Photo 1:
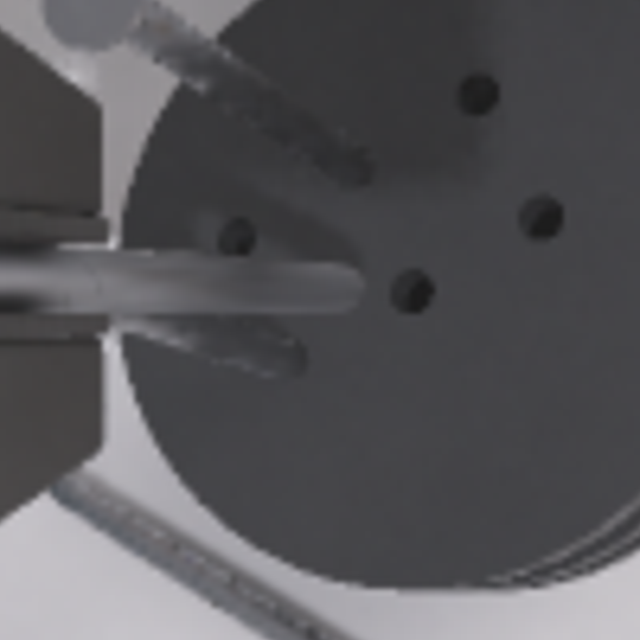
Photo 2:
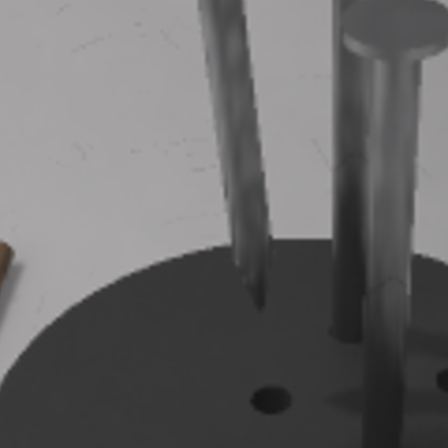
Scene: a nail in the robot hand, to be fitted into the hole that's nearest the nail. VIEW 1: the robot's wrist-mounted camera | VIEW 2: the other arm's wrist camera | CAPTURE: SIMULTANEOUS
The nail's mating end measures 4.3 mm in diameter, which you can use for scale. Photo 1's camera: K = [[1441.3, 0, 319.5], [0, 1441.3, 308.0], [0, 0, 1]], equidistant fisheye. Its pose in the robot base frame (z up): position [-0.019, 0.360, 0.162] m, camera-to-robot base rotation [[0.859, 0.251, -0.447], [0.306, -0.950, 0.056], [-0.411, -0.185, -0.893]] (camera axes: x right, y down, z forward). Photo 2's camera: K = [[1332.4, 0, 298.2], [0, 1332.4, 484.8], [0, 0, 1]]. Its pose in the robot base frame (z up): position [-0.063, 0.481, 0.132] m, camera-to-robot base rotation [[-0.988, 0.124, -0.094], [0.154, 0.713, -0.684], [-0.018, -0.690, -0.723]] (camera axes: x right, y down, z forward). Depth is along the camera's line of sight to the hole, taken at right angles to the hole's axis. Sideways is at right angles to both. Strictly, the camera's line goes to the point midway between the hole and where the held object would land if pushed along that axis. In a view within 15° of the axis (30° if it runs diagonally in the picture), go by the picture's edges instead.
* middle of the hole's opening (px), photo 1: (411, 291)
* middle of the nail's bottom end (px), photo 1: (367, 289)
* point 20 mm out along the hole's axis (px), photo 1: (330, 246)
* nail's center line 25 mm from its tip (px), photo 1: (241, 285)
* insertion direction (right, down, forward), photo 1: [0.41, 0.18, 0.89]
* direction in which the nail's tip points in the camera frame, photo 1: [0.41, 0.00, 0.91]
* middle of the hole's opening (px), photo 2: (271, 400)
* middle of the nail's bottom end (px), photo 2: (260, 309)
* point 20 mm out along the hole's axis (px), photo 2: (265, 254)
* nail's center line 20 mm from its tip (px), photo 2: (237, 130)
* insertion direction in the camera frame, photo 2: [0.02, 0.69, 0.72]
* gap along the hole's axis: 11.3 mm
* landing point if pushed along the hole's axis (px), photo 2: (264, 388)
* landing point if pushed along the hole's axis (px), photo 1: (411, 311)
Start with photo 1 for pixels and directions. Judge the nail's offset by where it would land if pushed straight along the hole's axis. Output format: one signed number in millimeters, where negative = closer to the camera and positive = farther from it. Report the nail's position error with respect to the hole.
-0.9
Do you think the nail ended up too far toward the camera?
Yes
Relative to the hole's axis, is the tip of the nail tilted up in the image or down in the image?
up
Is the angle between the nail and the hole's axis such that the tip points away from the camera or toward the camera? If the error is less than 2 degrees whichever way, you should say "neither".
away
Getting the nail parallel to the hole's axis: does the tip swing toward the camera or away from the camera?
toward
